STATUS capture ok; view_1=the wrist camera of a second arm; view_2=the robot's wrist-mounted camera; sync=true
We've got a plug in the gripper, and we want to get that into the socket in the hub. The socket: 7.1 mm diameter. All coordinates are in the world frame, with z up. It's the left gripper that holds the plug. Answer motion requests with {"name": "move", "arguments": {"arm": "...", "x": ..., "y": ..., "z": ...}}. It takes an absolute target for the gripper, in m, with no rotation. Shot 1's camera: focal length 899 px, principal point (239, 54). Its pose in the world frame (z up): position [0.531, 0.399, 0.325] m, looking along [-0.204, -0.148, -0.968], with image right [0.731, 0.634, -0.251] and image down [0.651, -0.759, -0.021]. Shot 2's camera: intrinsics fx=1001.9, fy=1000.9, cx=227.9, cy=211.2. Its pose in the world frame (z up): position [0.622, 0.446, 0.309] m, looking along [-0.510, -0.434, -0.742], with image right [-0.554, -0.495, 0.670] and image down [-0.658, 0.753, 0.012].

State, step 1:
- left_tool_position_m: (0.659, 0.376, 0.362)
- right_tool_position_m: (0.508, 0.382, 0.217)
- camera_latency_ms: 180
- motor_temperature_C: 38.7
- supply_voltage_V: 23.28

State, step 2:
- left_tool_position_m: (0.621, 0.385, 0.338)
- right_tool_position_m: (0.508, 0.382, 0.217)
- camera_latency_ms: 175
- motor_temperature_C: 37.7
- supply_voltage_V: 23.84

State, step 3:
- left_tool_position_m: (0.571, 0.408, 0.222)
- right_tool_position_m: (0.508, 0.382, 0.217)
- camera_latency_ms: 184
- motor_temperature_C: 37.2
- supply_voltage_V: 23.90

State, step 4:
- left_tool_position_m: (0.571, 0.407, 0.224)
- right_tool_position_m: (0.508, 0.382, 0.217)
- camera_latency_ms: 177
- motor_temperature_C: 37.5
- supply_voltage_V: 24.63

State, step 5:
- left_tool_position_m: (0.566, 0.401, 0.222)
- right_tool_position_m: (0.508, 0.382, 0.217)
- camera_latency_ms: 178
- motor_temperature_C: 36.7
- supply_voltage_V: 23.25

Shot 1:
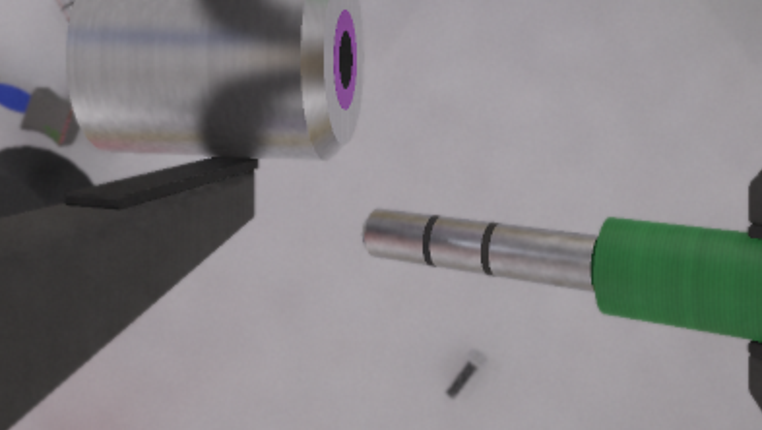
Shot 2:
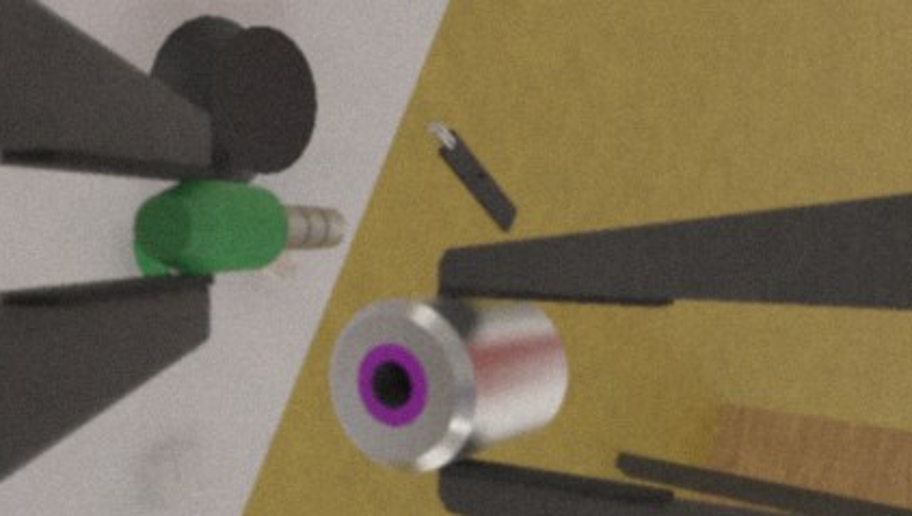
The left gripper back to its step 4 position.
{"name": "move", "arguments": {"arm": "left", "x": 0.571, "y": 0.407, "z": 0.224}}
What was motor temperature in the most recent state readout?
36.7 C
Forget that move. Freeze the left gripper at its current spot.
{"name": "move", "arguments": {"arm": "left", "x": 0.566, "y": 0.401, "z": 0.222}}
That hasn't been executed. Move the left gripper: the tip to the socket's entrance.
{"name": "move", "arguments": {"arm": "left", "x": 0.550, "y": 0.417, "z": 0.233}}
